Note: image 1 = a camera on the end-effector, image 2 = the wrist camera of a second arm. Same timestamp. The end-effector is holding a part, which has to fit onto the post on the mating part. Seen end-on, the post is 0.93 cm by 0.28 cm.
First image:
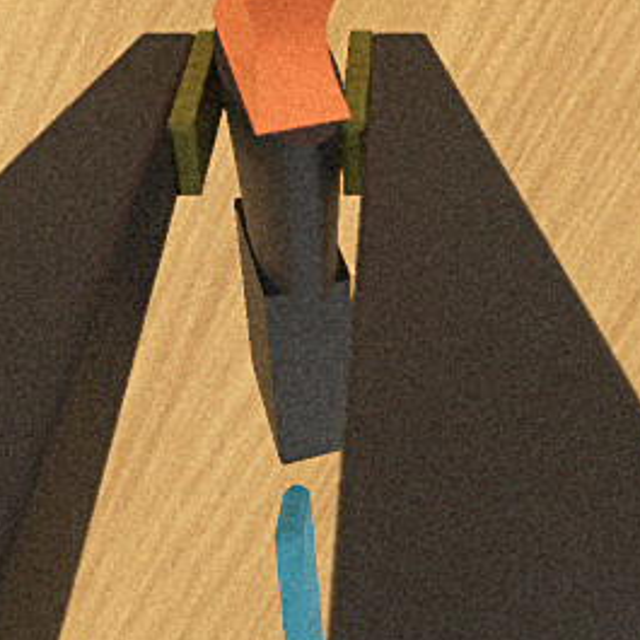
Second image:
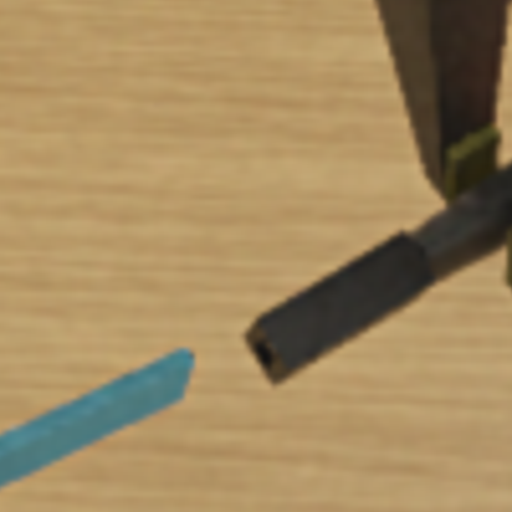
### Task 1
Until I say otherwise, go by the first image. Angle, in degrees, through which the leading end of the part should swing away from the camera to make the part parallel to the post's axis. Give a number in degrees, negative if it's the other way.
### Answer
-19

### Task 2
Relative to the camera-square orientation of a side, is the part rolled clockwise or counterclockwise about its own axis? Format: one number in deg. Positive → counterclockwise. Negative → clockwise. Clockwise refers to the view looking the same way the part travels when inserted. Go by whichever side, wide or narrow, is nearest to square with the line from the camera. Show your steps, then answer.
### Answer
Across its leading end, its midline runs from (265, 412) to (340, 393)
Square to the camera, that would run from (264, 407) to (341, 398)
So it's rolled about 10° counterclockwise
Answer: 10

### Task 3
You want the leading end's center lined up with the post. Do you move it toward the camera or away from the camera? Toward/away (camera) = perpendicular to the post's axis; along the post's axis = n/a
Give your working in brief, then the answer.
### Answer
The first image: leading end at (303, 403), post at (292, 507)
The second image: leading end at (264, 354), post at (186, 371)
Let g be the gap along the axis, d the offset away from the first image's camera, and s the offset to the right in the first image
s ≈ 2.0 mm
In the first image it looks 9.4 mm out along the axis: 0.83 g + 0.55 d - 0.01 s = 9.4
In the second image it looks 9.3 mm out along the axis: 0.89 g - 0.44 d + 0.12 s = 9.3
Solving: g = 10.7 mm, d = 1.0 mm
Answer: Toward

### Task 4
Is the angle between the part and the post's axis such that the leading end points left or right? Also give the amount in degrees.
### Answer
0°

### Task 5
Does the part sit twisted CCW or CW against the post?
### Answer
It sits twisted 18° CCW.

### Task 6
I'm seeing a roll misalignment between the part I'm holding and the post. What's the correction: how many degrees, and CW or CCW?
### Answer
18° CW

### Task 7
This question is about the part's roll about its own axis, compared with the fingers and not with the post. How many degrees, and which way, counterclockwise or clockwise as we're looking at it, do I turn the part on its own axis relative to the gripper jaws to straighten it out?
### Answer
18 degrees clockwise
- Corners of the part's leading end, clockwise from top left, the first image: (251, 362), (322, 345), (359, 447), (281, 468)
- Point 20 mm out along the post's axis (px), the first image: (274, 322)
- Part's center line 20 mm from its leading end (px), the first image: (290, 246)
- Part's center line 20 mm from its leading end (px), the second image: (403, 270)
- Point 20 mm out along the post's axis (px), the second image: (318, 306)
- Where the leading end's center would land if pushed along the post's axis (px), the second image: (192, 389)
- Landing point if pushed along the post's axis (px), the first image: (311, 498)

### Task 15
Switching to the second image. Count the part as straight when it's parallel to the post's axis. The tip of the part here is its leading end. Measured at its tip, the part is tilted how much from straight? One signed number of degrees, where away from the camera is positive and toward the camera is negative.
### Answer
+18°
